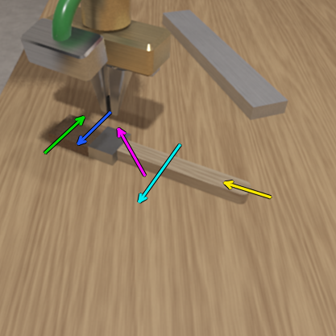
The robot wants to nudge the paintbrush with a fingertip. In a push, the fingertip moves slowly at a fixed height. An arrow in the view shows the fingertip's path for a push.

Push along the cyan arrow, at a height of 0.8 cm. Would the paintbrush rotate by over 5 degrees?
Yes.

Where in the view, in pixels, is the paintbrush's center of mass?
(132, 153)

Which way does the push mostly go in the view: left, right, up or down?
down
